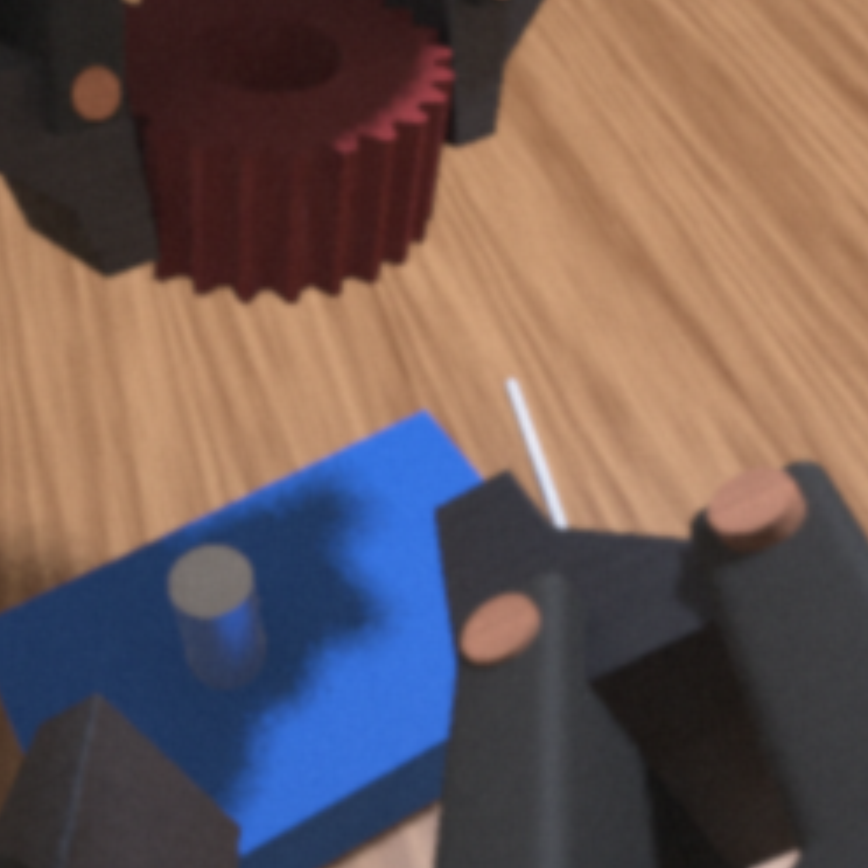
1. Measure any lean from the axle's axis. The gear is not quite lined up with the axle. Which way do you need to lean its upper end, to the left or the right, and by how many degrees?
To the left, 7°

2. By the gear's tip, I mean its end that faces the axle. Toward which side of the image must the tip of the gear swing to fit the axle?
Right

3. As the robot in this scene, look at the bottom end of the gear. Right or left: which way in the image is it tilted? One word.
left

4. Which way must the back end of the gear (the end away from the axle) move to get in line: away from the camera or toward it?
Toward it

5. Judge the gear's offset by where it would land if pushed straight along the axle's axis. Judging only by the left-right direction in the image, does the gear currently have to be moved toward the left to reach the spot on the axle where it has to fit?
Yes

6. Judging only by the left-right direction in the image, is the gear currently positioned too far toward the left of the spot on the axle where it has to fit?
No

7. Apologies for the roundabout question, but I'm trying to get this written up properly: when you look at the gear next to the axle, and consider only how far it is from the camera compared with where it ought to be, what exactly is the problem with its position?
It's too far from the camera

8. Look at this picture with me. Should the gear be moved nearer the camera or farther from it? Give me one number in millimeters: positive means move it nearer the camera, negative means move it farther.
+2.1 mm

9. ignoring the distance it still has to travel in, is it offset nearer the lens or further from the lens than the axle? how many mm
further from the lens, 2.1 mm
